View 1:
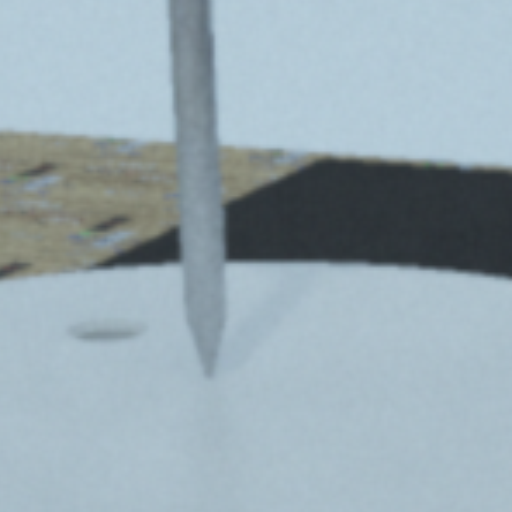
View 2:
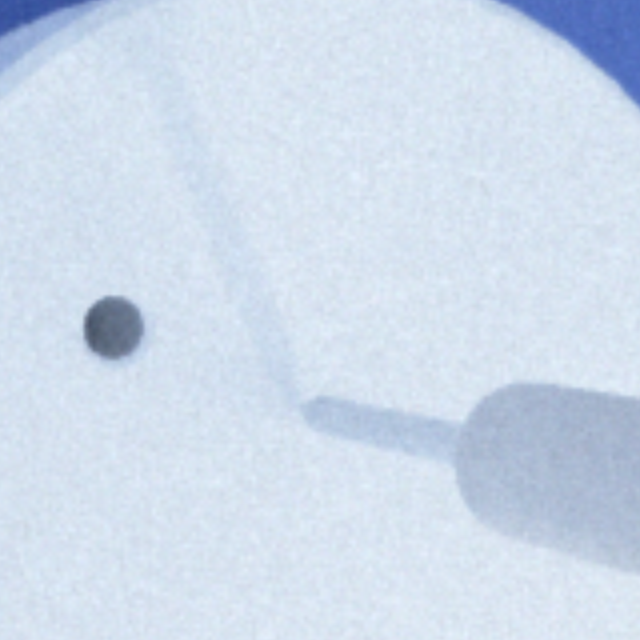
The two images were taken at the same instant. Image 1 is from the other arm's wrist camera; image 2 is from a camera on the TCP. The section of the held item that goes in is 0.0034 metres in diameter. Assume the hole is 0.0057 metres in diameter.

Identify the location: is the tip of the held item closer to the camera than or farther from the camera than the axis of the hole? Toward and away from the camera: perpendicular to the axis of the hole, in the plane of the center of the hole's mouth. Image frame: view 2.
Farther
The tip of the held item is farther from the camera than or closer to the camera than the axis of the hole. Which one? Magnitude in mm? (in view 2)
18.3 mm farther
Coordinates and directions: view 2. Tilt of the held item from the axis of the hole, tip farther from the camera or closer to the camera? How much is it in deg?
0°
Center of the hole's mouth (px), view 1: (107, 329)
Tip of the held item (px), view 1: (209, 377)
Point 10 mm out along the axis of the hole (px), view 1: (99, 214)
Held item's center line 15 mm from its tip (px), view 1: (199, 193)
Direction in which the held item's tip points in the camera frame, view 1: [0.03, 0.91, 0.41]
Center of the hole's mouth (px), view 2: (116, 328)
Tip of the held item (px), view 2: (300, 409)
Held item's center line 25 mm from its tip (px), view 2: (424, 437)
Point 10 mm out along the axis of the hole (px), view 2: (154, 334)
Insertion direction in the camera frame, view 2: [-0.26, 0.00, 0.96]
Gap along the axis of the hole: 0.1 mm
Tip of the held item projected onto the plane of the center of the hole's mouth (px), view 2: (299, 409)
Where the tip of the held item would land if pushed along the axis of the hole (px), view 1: (209, 379)
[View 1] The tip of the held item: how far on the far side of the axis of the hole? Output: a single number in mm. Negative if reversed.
-16.8
